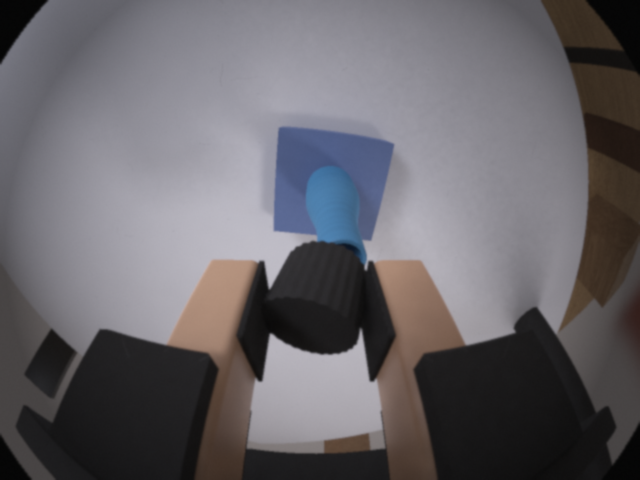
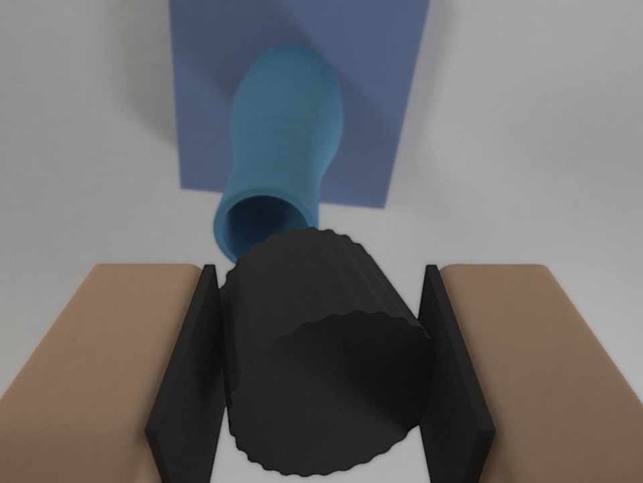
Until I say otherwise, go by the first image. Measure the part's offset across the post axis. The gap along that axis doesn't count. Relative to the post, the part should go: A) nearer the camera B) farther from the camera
B

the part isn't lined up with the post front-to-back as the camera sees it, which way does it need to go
back, away from the camera

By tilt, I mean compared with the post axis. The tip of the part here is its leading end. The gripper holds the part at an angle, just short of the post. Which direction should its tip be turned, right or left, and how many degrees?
Left, 15 degrees

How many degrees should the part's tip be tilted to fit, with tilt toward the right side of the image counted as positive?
-15°

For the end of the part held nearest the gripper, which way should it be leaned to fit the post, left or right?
right

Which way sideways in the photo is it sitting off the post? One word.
left

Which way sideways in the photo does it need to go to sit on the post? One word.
right

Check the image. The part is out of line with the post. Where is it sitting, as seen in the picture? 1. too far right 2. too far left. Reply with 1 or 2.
2

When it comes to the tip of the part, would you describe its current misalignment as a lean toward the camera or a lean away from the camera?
Toward
